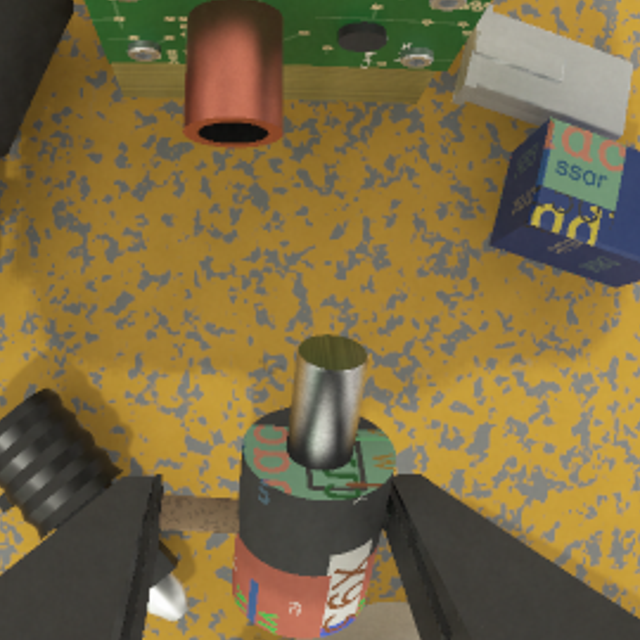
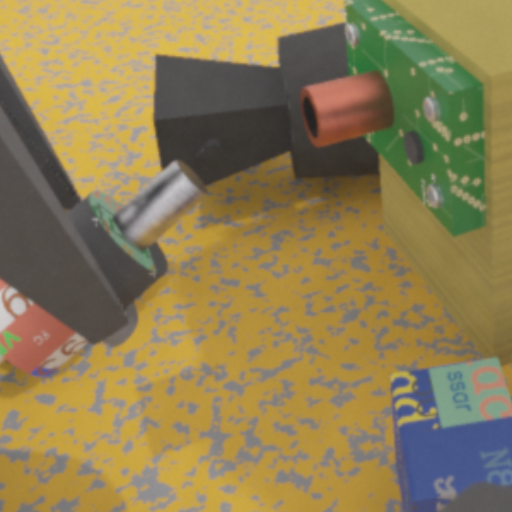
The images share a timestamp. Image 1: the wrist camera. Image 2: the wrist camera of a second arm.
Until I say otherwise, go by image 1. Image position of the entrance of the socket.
(233, 133)

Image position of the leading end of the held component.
(333, 352)

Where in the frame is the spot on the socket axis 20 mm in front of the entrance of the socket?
(229, 311)

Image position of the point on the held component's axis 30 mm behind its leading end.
(304, 551)

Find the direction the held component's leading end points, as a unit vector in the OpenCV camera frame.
[0.05, -0.92, -0.39]

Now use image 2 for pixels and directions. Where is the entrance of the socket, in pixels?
(310, 117)

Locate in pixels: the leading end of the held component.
(192, 177)

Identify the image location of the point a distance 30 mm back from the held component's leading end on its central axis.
(49, 302)

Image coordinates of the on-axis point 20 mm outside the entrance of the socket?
(201, 145)

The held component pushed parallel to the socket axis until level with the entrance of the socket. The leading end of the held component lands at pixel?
(332, 139)

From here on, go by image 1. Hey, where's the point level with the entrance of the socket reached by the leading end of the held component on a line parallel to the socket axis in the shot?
(332, 133)

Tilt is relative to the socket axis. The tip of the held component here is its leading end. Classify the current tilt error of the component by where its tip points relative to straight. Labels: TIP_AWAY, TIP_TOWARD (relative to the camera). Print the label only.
TIP_TOWARD

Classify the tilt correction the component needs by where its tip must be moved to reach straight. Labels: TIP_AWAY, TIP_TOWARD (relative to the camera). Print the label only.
TIP_AWAY

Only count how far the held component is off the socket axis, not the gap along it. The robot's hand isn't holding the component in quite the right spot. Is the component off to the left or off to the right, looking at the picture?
It's off to the right.

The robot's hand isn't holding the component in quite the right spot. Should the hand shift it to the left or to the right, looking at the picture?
It should shift it to the left.

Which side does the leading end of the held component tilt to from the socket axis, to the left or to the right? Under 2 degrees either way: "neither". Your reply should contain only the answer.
Right

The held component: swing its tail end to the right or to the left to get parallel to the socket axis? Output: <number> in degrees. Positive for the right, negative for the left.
4

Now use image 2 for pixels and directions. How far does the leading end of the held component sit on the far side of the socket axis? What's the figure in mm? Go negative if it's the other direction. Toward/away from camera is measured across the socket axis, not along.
-10.1
